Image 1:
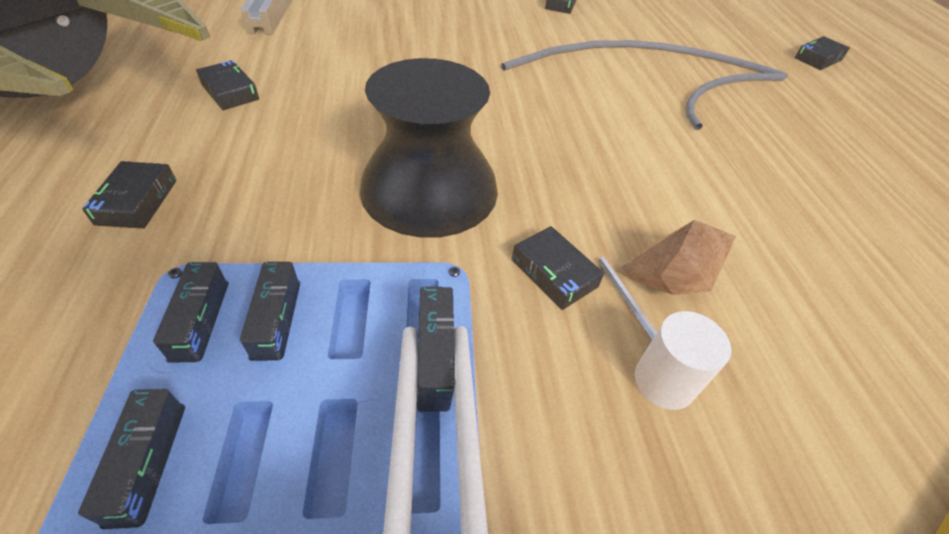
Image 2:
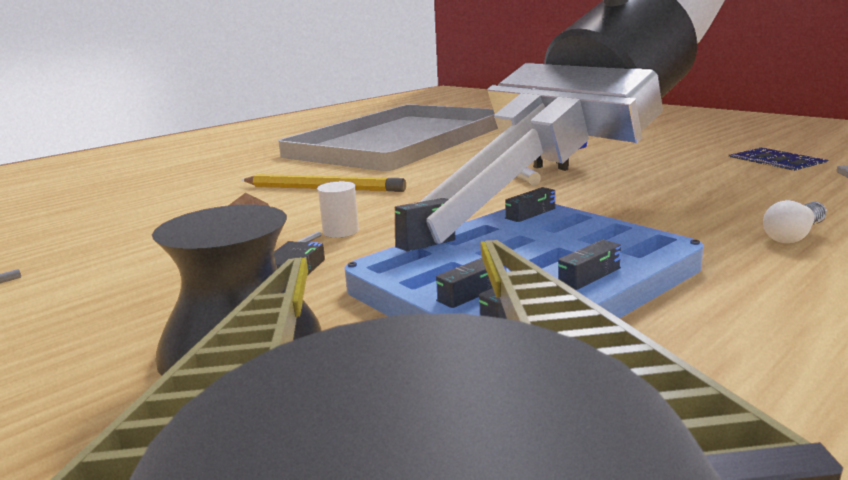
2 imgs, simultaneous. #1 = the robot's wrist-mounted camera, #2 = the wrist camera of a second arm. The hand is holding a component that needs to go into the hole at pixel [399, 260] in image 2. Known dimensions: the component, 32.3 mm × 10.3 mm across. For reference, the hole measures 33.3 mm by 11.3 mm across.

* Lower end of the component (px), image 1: (433, 362)
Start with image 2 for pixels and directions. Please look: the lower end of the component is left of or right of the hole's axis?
Right
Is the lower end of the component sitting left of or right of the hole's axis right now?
Right
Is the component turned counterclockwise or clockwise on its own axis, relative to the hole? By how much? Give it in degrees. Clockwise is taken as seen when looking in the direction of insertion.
0 degrees
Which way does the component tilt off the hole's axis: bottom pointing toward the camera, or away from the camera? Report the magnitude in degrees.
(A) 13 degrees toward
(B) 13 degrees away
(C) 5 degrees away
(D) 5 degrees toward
D
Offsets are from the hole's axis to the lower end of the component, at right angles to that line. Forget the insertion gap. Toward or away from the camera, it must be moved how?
Toward the camera
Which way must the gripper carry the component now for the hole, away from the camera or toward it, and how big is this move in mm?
Toward the camera, 15.0 mm.
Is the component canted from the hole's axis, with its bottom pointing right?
No
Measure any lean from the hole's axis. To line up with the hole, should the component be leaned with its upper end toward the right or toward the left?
Its upper end should be leaned toward the left.
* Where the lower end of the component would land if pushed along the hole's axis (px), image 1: (433, 365)
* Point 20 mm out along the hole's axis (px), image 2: (397, 221)
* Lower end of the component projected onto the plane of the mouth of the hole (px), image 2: (425, 247)
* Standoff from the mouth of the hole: 0.19 cm
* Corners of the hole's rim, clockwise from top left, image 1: (408, 278), (438, 278), (439, 357), (404, 357)
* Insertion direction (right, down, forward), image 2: [0.05, 0.94, 0.34]
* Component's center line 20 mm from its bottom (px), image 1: (436, 334)
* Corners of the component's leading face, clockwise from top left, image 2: (393, 247), (443, 236), (456, 240), (406, 251)
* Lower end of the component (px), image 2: (425, 243)
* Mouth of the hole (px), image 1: (422, 315)
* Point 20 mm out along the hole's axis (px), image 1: (421, 280)
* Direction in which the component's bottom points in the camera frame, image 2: [0.00, 0.97, 0.25]
